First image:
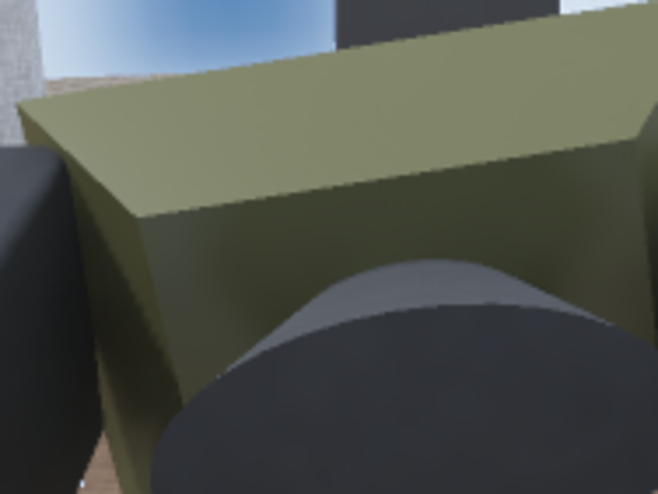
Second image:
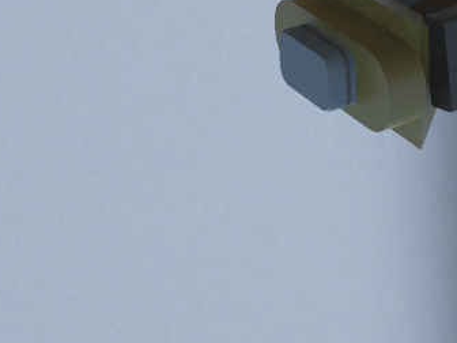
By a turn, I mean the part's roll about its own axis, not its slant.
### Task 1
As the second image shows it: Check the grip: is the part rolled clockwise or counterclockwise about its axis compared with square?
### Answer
clockwise
